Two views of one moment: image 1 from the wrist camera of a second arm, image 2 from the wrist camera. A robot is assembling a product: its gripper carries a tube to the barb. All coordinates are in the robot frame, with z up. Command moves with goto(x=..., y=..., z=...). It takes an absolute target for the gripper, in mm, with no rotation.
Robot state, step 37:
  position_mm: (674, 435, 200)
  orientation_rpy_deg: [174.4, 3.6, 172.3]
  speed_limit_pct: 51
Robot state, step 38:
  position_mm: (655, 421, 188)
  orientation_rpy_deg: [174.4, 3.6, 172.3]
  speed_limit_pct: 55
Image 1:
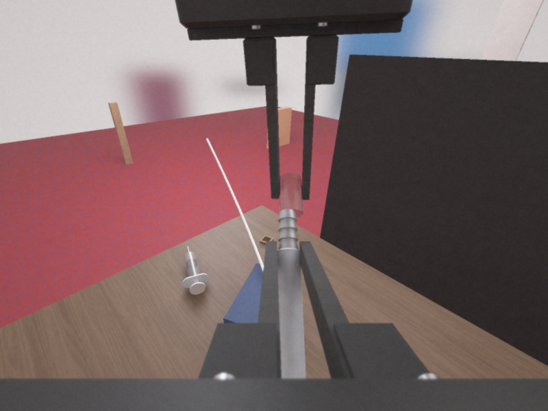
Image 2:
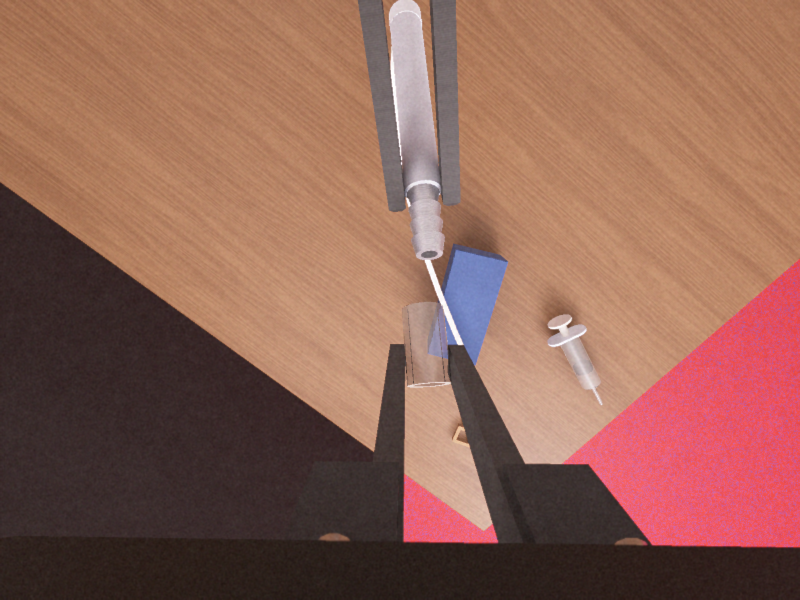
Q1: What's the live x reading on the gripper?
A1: 655
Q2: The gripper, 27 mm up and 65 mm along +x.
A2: goto(x=720, y=421, z=215)
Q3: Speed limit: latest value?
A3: 55%
